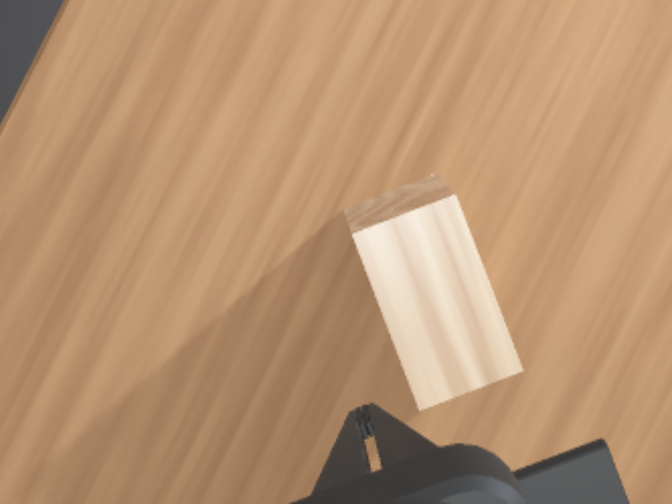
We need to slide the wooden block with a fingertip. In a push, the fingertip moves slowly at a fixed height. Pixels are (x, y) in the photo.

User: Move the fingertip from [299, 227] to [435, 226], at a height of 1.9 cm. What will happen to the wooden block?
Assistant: It slides, and turns clockwise by about 50° (seen from above).
